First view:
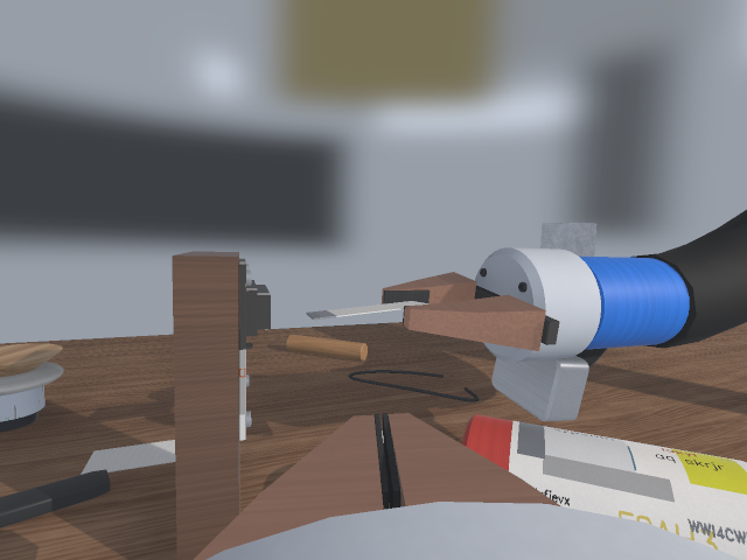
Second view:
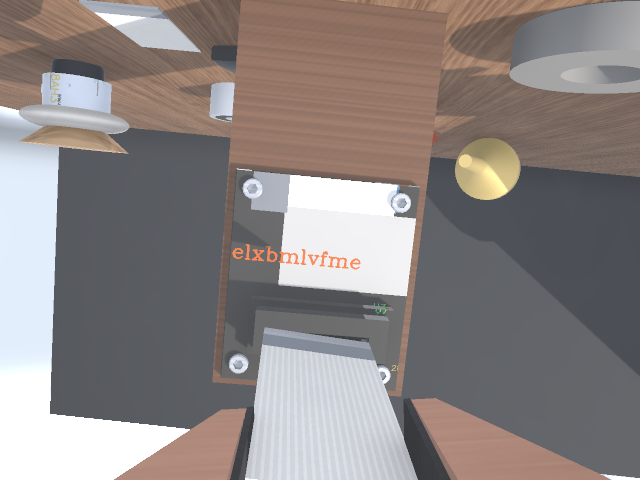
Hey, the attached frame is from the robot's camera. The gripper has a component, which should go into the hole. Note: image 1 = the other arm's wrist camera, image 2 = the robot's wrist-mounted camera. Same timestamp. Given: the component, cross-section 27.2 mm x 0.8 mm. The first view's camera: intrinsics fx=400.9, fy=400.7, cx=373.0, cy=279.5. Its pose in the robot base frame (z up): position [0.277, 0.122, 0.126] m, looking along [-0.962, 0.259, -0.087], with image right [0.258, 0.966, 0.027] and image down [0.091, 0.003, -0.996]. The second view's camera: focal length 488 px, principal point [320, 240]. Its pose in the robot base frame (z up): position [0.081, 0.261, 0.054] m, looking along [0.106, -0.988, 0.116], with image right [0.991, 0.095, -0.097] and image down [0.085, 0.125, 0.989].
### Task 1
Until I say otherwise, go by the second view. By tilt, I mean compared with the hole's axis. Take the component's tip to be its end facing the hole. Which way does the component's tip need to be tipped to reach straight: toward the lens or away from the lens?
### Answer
Away from the lens, by 6°.

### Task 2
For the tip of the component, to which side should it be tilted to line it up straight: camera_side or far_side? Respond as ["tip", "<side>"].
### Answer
["tip", "far_side"]

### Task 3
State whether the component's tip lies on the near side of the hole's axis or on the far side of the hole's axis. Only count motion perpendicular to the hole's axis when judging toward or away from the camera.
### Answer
Near side

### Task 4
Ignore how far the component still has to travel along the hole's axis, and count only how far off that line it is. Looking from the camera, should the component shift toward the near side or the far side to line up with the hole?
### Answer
Far side

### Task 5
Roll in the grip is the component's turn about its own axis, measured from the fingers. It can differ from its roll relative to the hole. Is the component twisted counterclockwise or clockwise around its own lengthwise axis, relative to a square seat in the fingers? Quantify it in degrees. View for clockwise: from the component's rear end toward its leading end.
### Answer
12° clockwise

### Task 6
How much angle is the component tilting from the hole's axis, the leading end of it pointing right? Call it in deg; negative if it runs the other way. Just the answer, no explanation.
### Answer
-1

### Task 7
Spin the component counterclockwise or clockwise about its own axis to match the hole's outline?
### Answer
Counterclockwise

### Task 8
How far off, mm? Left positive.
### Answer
1.1 mm

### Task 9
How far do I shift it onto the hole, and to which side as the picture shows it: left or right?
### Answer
1.1 mm to the right
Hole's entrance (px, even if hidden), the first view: [267, 304]
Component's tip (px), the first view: [309, 316]
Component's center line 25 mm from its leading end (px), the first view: [362, 309]
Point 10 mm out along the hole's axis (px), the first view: [291, 304]
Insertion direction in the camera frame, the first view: [-0.95, 0.00, -0.31]
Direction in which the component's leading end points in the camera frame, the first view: [-0.96, 0.09, -0.27]
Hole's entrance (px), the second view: [321, 337]
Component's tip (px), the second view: [316, 336]
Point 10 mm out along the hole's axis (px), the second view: [322, 348]
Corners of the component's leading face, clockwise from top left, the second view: [265, 327], [367, 342], [366, 345], [265, 330]
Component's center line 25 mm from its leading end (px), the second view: [323, 385]
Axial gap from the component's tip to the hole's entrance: 18.6 mm
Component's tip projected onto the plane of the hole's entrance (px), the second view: [314, 316]
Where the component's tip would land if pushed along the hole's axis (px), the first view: [267, 317]

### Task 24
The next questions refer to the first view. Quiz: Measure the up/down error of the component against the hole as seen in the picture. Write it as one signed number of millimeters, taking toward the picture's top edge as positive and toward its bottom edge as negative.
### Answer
-5.6 mm

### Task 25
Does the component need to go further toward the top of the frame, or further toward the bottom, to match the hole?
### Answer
Further toward the top

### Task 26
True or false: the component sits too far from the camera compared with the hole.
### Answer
True
